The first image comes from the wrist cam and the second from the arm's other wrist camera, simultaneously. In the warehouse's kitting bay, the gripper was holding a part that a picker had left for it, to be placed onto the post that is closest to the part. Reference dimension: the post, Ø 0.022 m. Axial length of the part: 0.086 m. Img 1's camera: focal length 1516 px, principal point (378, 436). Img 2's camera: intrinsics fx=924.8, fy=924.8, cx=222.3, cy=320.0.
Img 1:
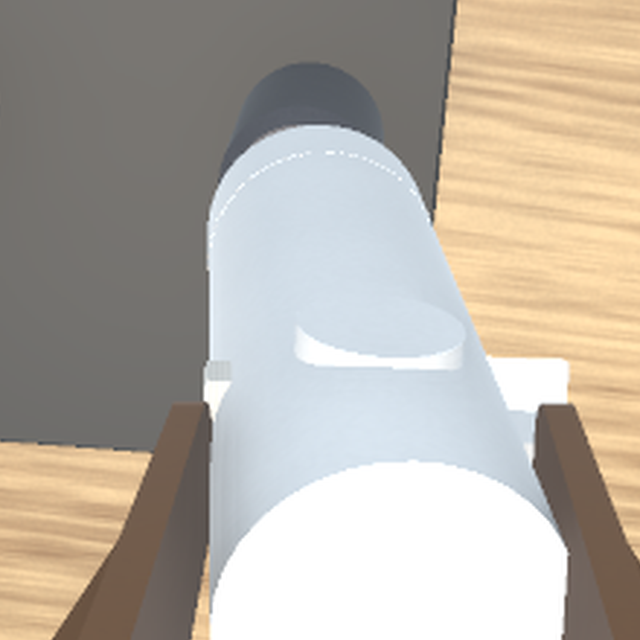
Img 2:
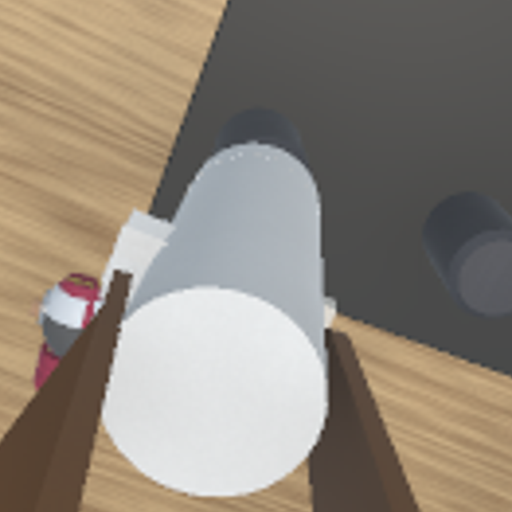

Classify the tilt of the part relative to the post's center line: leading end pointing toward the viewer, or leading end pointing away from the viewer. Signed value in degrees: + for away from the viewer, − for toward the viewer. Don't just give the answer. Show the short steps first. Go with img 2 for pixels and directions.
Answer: If it were straight, the part would be seen about 18° from end-on
It's seen about 15° from end-on
Its rear end leans 18 - 15 = 3° toward the viewer, so its leading end points away from the viewer
Answer: 3

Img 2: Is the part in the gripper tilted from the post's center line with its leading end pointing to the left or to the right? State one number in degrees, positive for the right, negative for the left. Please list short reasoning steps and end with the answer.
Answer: Leading end at (253, 209)
50 mm back along its center line: (234, 291)
If it were straight, that would be at (263, 309)
The difference has a component of 26.4 px to the left
At about 6.67 px/mm, that's 26.4 / 6.67 = 4.0 mm
Its rear end leans asin(4.0 / 50) = 5° that way, so its leading end points to the right
Answer: 5
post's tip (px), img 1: (300, 193)
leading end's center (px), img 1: (317, 231)
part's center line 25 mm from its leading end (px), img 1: (332, 307)
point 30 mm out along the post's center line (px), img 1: (288, 265)
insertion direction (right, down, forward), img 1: [0.00, -0.42, 0.91]
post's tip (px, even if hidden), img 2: (263, 188)
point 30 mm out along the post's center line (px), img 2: (269, 233)
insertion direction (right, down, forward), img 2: [0.00, -0.41, 0.91]
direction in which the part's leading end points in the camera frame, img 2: [0.09, -0.36, 0.93]
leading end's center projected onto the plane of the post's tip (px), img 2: (250, 184)
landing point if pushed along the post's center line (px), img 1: (322, 192)
